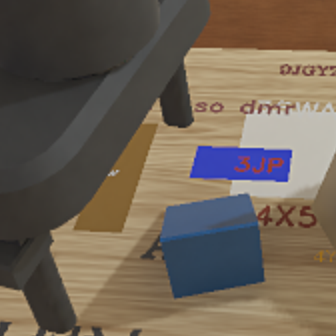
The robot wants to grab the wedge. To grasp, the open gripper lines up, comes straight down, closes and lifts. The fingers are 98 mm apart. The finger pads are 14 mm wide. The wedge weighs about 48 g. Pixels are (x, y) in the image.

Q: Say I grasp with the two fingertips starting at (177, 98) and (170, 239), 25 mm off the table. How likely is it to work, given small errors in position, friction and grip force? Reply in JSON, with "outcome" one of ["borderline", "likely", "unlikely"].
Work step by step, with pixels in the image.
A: Way in: a finger hits the wedge at (170, 233).
Answer: {"outcome": "unlikely"}
